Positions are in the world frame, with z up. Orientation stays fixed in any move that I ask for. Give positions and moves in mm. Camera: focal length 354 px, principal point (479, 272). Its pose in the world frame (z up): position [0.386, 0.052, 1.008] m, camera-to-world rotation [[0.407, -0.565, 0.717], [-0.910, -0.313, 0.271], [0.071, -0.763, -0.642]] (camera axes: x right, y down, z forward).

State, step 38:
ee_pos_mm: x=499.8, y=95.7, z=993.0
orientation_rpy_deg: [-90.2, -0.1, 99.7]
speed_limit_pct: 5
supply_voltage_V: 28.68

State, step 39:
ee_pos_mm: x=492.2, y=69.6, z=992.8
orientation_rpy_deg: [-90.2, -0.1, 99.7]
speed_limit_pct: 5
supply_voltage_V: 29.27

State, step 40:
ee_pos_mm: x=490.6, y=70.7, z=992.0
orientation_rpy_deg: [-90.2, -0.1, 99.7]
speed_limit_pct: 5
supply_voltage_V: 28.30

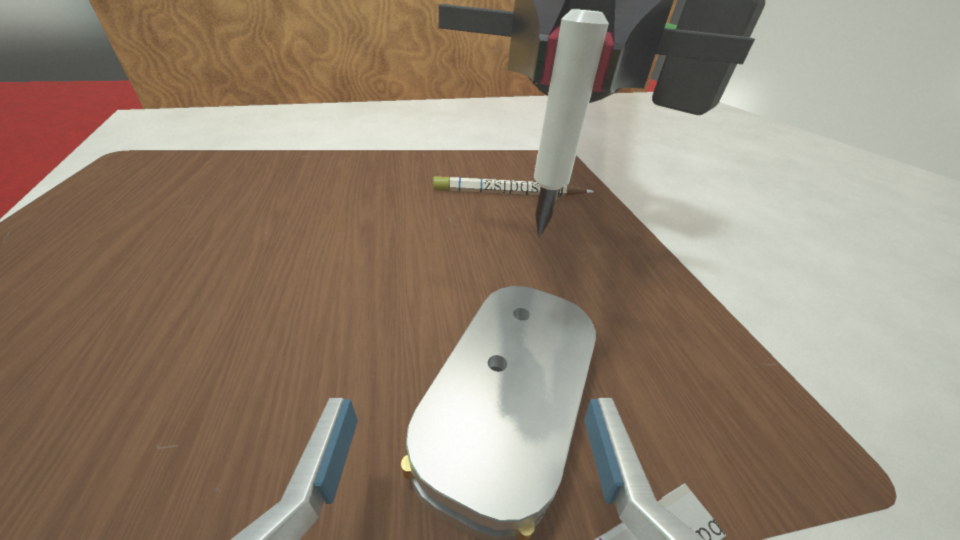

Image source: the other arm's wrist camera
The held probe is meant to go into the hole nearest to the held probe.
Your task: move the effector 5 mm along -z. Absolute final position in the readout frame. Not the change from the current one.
x=490.6, y=70.7, z=987.0
